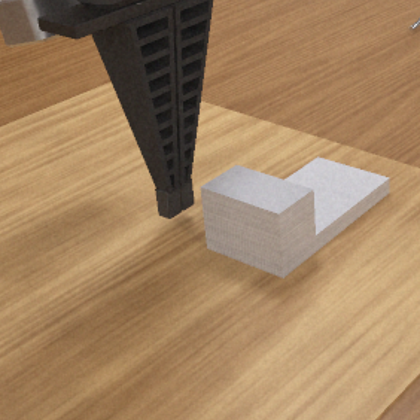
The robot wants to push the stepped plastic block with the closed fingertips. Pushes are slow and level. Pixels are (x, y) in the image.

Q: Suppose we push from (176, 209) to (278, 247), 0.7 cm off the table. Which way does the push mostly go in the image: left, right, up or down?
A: right

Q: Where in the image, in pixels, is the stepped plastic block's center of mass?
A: (284, 211)

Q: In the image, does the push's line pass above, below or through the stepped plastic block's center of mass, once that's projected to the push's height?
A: Below it

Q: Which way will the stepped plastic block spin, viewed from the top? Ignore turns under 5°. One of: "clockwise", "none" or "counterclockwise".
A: counterclockwise
